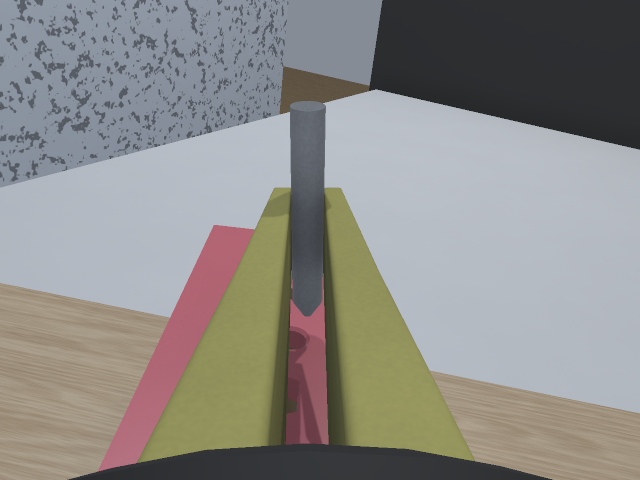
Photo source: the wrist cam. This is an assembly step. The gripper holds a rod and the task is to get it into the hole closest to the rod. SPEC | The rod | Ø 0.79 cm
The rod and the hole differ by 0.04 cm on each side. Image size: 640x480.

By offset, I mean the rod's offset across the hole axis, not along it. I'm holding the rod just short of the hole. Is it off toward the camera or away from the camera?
It's off away from the camera.
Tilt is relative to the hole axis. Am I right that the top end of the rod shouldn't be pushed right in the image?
No
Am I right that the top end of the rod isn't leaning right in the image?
Yes
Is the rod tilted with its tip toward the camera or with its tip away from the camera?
It's tilted 4° with its tip away from the camera.
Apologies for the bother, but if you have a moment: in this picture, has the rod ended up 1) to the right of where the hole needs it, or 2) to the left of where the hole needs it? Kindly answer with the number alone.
1
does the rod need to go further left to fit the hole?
yes
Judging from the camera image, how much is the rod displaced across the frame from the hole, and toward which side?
3.8 mm toward the right
